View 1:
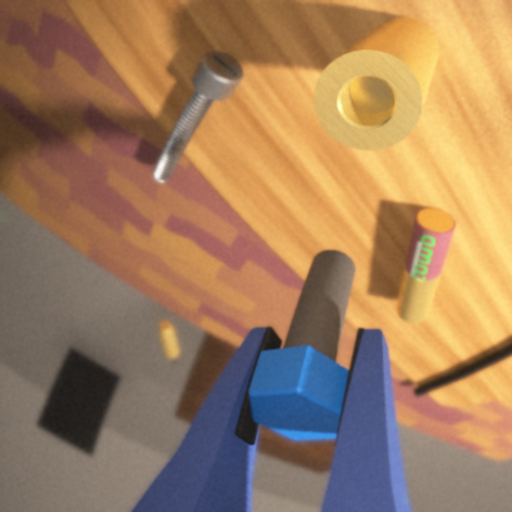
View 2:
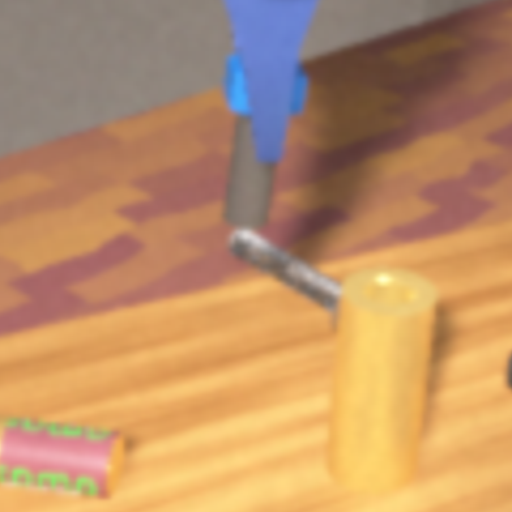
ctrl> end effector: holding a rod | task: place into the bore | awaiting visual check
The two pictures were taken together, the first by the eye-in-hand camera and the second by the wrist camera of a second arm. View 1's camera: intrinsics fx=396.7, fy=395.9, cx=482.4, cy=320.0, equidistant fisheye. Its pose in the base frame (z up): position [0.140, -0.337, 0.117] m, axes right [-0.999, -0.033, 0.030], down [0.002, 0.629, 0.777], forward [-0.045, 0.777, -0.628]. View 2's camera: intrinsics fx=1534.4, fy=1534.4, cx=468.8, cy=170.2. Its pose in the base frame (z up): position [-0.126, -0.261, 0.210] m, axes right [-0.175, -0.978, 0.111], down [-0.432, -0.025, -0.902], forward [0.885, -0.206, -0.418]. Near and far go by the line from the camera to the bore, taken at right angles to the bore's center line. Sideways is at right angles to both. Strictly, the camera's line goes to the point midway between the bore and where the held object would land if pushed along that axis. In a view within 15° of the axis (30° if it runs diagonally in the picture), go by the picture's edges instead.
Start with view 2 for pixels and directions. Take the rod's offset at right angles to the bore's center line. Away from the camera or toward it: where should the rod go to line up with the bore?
Toward it
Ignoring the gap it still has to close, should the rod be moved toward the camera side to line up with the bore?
Yes
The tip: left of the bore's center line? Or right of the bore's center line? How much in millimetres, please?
Left, 32 mm
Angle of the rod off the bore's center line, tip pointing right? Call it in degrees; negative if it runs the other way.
-5
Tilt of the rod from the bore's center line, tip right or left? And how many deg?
Left, 5 degrees
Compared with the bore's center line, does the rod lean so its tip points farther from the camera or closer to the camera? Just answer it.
Farther
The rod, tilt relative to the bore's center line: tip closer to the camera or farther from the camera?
Farther
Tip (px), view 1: (333, 267)
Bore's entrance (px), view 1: (366, 102)
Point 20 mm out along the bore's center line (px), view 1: (338, 149)
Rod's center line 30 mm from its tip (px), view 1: (302, 386)
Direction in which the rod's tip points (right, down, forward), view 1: [-0.08, -0.73, 0.68]
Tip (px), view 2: (245, 218)
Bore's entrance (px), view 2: (389, 291)
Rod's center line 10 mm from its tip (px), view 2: (251, 177)
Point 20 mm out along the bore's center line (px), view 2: (397, 208)
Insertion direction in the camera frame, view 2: [-0.11, 0.90, 0.42]
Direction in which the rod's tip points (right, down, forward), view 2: [-0.19, 0.88, 0.44]
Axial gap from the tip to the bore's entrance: 12 mm
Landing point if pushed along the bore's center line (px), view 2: (242, 267)
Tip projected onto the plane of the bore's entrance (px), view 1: (345, 232)
